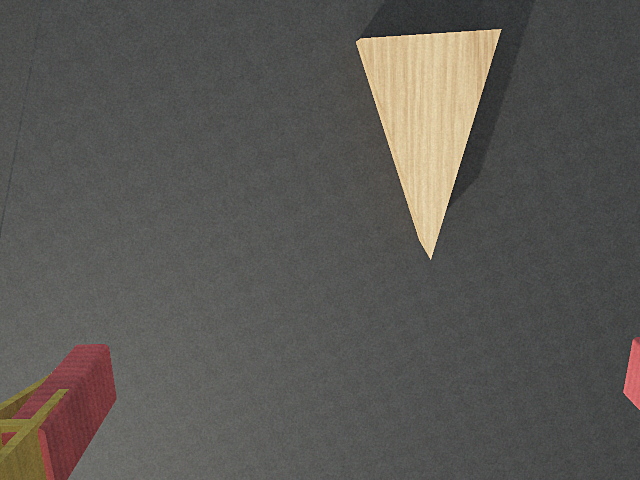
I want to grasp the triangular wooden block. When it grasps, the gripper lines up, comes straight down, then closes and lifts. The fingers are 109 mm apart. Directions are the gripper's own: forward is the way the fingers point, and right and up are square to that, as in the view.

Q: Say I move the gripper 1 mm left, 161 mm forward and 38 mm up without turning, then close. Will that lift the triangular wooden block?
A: No

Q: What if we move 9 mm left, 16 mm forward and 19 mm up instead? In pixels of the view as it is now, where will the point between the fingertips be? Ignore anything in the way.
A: [327, 260]

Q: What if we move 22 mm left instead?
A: [264, 370]

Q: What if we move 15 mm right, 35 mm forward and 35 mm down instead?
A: [407, 409]

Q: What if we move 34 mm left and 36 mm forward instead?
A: [236, 301]
